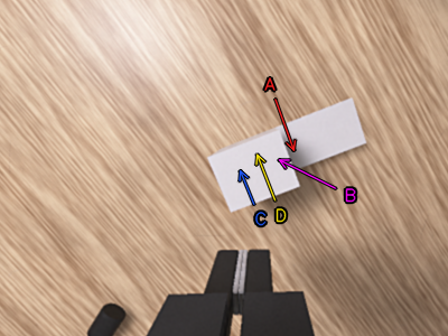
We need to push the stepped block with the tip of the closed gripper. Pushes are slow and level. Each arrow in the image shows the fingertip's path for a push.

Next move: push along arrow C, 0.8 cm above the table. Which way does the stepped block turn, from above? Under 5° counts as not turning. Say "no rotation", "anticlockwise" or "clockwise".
clockwise
